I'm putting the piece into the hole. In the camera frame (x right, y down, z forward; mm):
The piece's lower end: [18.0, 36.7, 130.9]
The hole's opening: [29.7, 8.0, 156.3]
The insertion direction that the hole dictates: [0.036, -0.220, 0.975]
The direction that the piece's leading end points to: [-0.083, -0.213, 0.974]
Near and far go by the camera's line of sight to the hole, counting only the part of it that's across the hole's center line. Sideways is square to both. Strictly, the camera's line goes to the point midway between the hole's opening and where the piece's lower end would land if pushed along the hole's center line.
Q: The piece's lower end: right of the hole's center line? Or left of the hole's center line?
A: Left
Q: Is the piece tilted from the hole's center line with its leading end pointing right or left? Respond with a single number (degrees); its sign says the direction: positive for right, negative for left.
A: -7
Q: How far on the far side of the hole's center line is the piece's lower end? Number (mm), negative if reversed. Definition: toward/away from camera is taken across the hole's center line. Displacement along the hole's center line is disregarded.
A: 17.6
